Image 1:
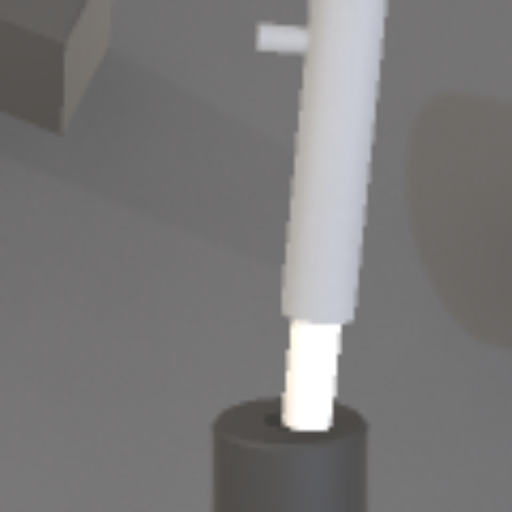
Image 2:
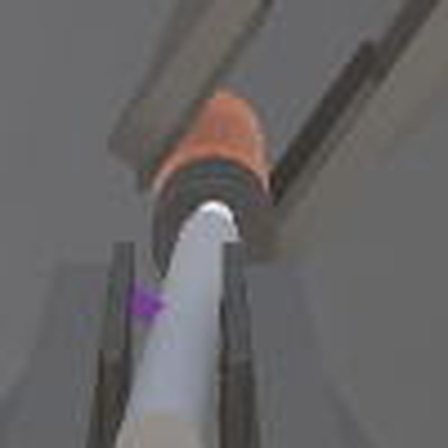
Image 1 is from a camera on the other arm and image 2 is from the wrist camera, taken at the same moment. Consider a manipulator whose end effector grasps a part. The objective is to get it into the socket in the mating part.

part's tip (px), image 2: (213, 221)
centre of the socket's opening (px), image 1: (290, 419)
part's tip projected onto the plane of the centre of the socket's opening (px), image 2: (213, 220)
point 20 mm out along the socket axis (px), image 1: (290, 183)
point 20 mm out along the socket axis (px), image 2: (216, 307)
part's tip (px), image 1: (306, 423)
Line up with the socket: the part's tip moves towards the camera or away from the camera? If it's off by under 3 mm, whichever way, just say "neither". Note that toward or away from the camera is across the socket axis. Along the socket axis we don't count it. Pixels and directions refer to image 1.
neither
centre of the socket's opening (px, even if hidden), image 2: (213, 243)
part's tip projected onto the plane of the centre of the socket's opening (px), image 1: (306, 427)
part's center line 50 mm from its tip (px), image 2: (181, 359)
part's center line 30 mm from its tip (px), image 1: (342, 65)
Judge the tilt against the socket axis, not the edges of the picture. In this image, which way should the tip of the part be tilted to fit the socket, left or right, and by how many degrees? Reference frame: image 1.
Right, 5 degrees
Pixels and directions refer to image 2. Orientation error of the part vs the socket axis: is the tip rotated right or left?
right
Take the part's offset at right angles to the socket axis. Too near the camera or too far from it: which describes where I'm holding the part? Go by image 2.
Too near the camera.
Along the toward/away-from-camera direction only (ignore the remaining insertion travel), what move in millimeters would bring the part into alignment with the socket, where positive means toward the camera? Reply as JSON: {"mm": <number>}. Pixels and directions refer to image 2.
{"mm": -2}
